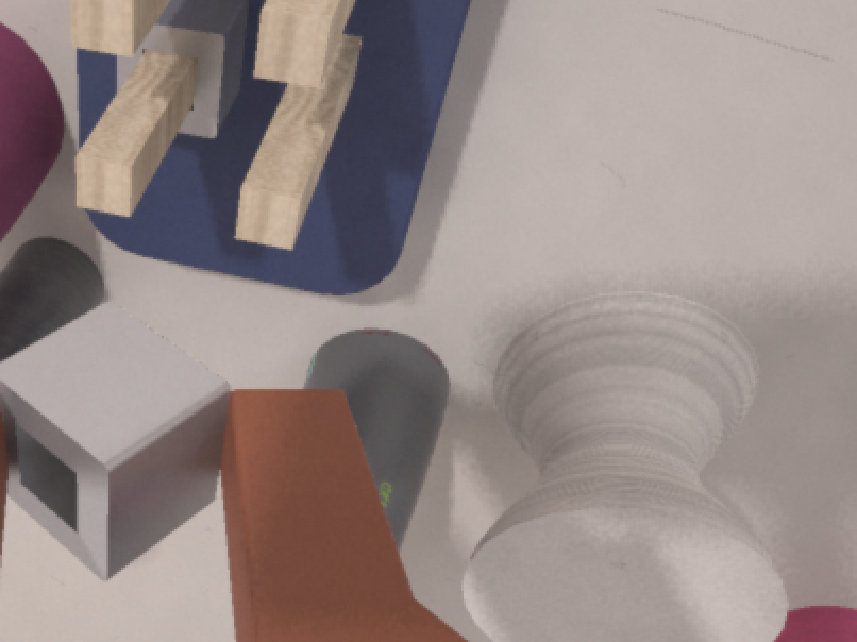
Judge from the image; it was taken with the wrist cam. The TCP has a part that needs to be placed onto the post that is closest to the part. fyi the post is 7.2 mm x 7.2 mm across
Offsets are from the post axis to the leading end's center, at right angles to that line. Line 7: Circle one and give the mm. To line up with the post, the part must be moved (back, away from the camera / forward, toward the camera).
Back, away from the camera, 5.5 mm

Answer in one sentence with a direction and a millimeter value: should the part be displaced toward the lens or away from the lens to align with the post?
It should be displaced 5.5 mm away from the lens.

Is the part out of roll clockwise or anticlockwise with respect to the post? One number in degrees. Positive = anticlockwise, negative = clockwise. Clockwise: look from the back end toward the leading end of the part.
0

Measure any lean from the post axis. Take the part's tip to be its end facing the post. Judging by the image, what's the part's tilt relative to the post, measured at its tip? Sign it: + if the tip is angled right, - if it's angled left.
28°

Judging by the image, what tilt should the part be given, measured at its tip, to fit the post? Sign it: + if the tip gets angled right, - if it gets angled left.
-28°
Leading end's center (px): [163, 401]
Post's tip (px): [266, 219]
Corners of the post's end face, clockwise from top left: [241, 188], [300, 199], [292, 249], [235, 238]
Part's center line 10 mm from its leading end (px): [83, 455]
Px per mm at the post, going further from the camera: 7.0
